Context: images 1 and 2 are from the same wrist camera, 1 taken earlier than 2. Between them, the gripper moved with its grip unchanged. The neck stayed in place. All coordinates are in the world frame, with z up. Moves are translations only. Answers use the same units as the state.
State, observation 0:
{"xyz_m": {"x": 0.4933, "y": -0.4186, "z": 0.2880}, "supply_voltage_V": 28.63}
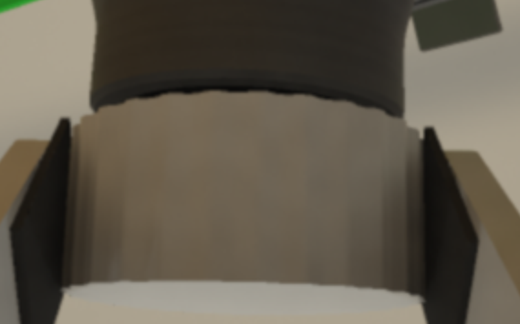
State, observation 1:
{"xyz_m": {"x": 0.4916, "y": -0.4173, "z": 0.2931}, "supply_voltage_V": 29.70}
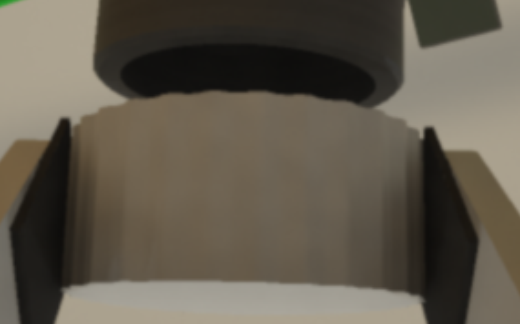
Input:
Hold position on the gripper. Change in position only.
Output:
{"x": 0.0000, "y": 0.0000, "z": 0.0000}
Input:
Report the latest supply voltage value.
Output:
29.70 V
